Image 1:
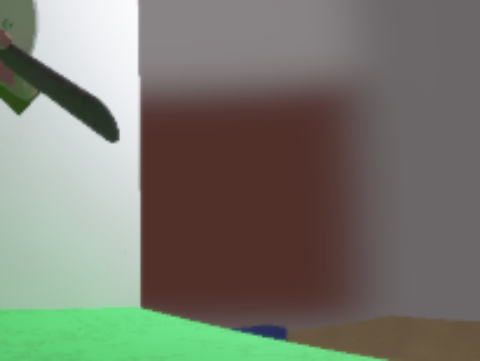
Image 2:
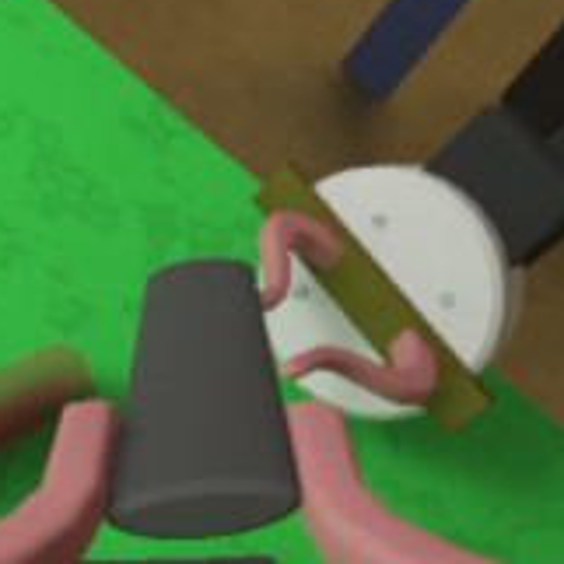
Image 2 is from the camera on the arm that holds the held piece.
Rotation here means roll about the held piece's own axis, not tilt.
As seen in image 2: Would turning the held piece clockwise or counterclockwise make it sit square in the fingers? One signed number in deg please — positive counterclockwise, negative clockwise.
-7
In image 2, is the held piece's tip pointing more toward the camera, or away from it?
Away
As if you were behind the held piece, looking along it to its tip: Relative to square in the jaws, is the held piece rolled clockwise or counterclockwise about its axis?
Counterclockwise
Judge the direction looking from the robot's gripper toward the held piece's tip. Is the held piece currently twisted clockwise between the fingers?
No
